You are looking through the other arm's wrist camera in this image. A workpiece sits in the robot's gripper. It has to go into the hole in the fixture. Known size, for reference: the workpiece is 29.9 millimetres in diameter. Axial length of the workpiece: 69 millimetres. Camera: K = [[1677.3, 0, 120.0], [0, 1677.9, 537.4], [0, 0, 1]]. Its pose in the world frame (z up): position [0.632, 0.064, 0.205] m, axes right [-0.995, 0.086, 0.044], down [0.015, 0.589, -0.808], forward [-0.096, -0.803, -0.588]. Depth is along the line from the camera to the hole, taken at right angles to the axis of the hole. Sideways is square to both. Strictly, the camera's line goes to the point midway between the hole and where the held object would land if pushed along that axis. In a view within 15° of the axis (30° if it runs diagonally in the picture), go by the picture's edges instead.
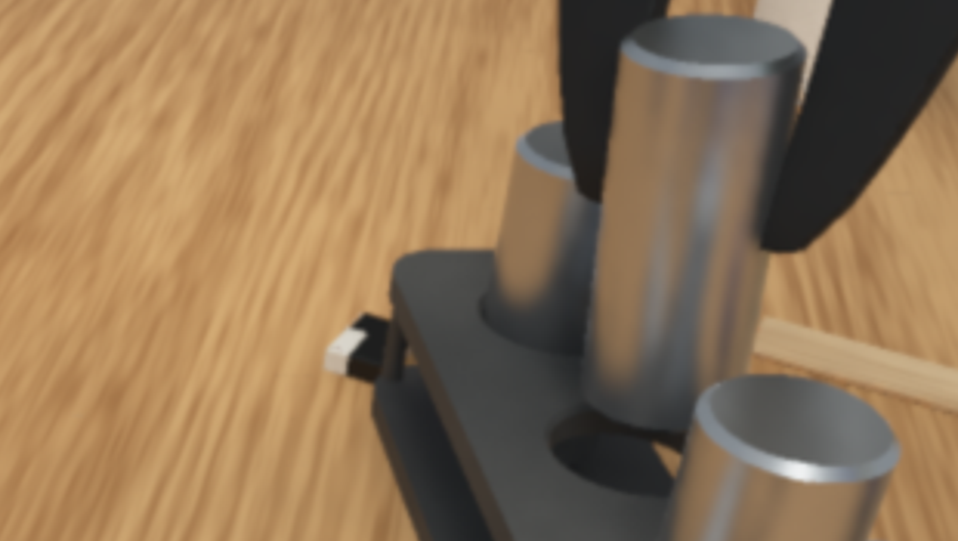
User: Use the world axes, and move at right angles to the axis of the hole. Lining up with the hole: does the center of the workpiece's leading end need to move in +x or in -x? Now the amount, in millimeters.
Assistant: +x, 6.2 mm
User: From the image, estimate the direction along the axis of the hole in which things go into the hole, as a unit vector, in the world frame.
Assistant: [0.00, 0.00, -1.00]
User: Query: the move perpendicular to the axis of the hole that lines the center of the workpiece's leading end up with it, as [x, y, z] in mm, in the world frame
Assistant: [6.2, 6.7, 0.0]
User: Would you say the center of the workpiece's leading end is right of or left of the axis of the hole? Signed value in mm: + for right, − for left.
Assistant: +2.5
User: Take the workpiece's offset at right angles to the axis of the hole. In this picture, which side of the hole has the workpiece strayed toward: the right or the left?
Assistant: It has strayed toward the right.
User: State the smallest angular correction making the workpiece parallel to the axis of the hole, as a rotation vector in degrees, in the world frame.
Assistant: [-2, -5, 0]
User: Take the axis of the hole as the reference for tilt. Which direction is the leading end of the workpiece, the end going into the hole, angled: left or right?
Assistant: right
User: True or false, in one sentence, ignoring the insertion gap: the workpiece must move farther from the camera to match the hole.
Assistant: False, it must not move farther from the camera.
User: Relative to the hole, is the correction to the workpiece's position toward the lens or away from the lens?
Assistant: Toward the lens
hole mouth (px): (632, 447)
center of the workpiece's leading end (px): (660, 397)
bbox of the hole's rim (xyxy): [551, 405, 716, 493]
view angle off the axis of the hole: 60°
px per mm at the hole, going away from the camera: 2.7
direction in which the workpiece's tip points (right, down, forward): [0.05, 0.82, 0.56]
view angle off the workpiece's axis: 61°
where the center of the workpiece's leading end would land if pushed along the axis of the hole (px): (652, 428)
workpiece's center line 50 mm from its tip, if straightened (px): (728, 149)
